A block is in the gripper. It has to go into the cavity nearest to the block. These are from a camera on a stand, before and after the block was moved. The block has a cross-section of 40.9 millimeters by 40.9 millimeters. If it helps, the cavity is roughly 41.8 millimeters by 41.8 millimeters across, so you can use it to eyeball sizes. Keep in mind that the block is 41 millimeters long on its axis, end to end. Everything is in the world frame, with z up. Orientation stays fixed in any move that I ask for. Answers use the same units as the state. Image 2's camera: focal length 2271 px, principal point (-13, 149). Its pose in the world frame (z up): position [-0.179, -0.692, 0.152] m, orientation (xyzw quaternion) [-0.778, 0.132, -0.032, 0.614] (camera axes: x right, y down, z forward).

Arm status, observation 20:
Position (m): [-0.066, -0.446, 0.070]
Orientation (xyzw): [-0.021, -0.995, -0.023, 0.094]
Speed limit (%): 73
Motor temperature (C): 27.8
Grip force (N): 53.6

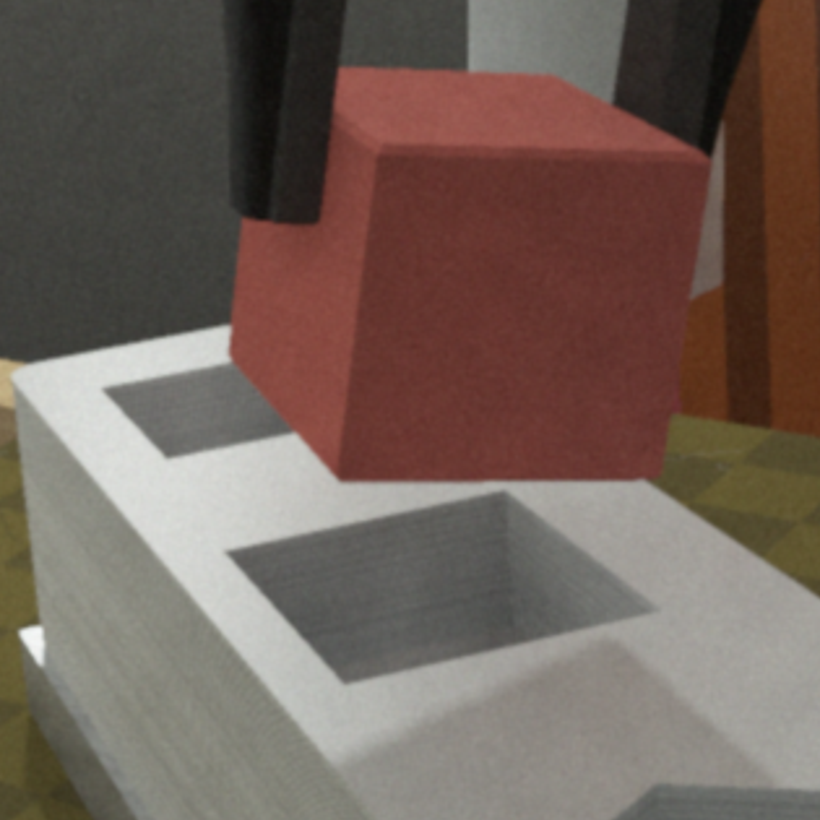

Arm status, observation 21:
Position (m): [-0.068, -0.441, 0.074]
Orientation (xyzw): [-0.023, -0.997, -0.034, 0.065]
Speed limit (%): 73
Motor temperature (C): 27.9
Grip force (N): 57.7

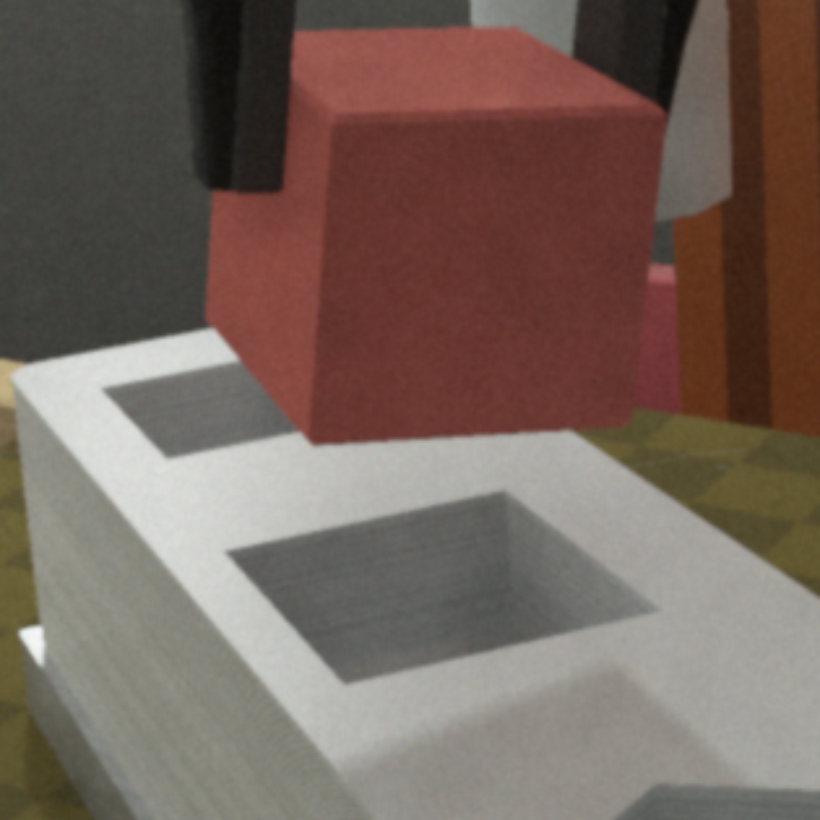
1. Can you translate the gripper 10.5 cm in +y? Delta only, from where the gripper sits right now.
[0.000, 0.105, 0.000]
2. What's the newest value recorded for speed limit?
73%
